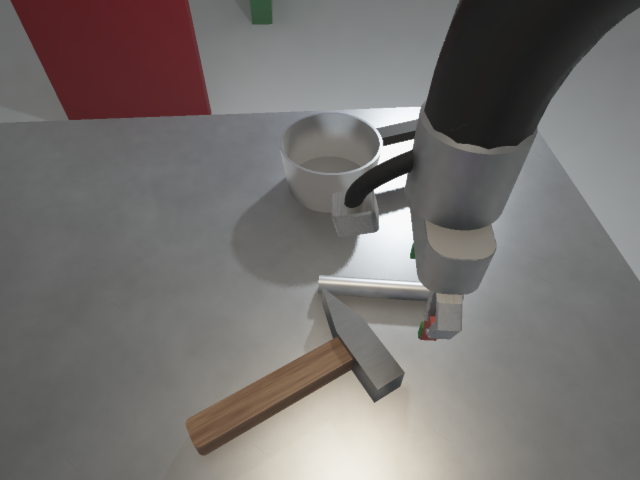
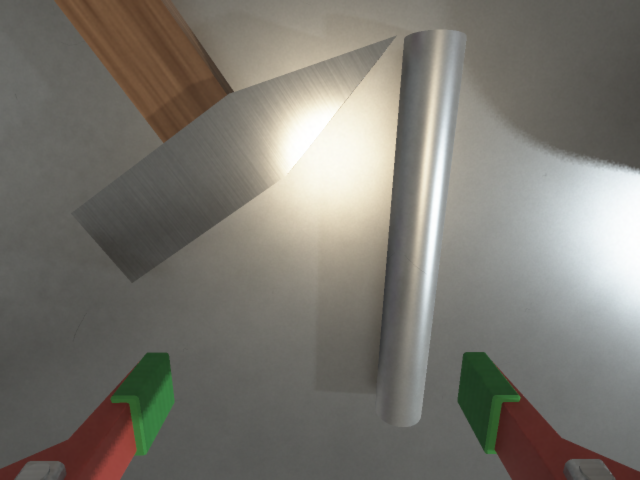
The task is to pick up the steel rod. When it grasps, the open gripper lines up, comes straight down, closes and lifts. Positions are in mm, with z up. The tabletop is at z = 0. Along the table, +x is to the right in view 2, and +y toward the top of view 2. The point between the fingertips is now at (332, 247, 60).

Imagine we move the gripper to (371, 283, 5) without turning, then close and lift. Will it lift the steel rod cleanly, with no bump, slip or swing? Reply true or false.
true

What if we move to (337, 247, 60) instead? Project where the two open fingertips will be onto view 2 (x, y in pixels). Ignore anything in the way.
(190, 377) and (476, 377)

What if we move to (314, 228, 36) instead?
(153, 383) and (380, 382)
